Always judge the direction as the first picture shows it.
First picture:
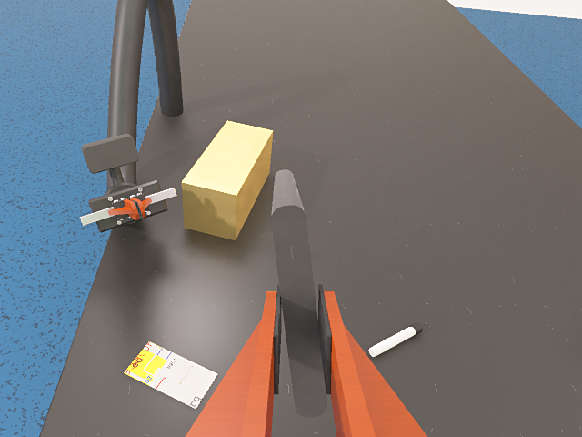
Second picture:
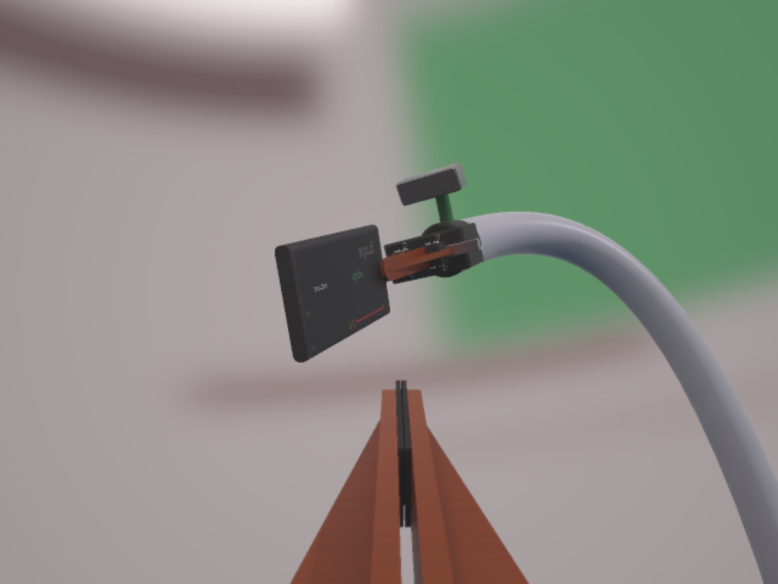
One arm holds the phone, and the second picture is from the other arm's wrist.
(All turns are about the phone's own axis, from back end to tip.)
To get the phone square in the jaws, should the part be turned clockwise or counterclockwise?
clockwise
